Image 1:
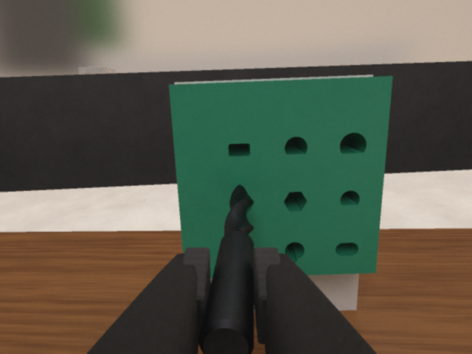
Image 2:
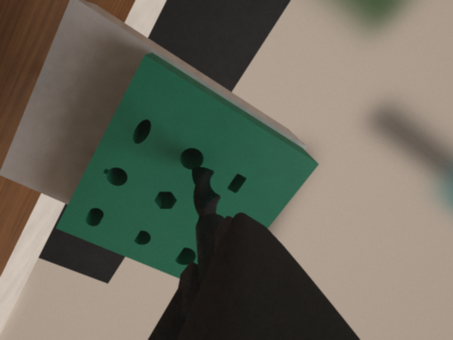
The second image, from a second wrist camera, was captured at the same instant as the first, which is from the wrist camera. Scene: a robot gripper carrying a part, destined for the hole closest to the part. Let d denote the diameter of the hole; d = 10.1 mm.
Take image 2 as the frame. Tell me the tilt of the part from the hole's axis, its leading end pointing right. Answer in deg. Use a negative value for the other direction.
-2
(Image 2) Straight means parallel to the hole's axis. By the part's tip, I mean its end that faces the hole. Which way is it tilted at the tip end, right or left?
left
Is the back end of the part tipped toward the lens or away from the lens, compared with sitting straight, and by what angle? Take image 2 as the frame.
Toward the lens, 3°
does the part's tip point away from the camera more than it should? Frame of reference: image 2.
yes
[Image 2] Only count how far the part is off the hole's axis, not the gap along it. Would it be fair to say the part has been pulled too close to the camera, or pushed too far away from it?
pushed
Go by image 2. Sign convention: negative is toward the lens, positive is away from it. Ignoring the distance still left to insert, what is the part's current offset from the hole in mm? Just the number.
3.7
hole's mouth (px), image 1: (240, 203)
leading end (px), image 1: (242, 194)
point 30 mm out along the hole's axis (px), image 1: (243, 233)
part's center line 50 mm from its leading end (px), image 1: (235, 257)
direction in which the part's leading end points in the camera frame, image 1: [0.07, -0.25, 0.97]
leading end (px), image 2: (202, 171)
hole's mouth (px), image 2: (191, 158)
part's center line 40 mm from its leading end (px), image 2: (210, 220)
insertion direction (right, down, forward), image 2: [-0.09, -0.39, 0.91]
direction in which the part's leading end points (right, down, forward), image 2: [-0.12, -0.34, 0.93]
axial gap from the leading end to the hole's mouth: 5.5 mm
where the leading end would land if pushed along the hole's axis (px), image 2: (202, 166)
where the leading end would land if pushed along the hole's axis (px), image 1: (242, 190)
